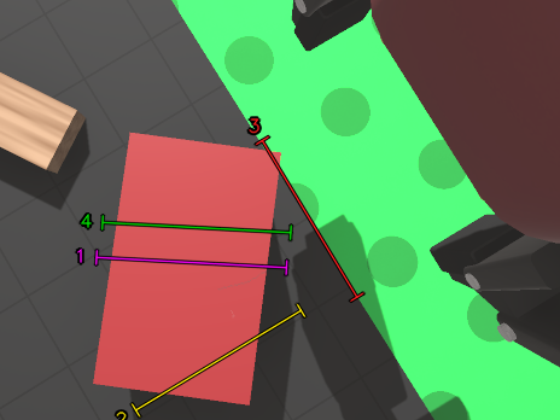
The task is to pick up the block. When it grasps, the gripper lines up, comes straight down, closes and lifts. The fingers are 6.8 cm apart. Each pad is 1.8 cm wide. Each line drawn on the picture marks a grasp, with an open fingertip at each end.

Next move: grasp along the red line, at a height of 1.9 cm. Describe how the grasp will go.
A finger catches its edge, and pushes it aside.
